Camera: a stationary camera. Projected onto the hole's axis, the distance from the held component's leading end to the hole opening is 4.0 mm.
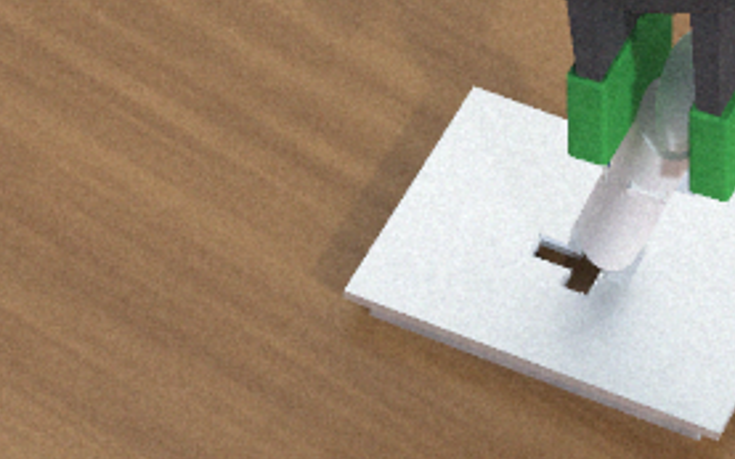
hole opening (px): [569, 256]
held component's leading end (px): [599, 250]
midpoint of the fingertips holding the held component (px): [680, 123]
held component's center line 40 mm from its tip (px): [686, 94]
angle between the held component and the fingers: 20 degrees
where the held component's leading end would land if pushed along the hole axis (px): [597, 267]
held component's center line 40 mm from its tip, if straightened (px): [619, 65]

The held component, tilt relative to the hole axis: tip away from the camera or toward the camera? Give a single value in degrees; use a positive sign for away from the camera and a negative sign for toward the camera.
5

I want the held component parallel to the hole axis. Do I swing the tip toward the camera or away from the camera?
toward

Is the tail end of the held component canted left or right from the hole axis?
right

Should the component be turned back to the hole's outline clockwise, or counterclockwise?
clockwise

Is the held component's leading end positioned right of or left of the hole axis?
right
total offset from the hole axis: 4.8 mm
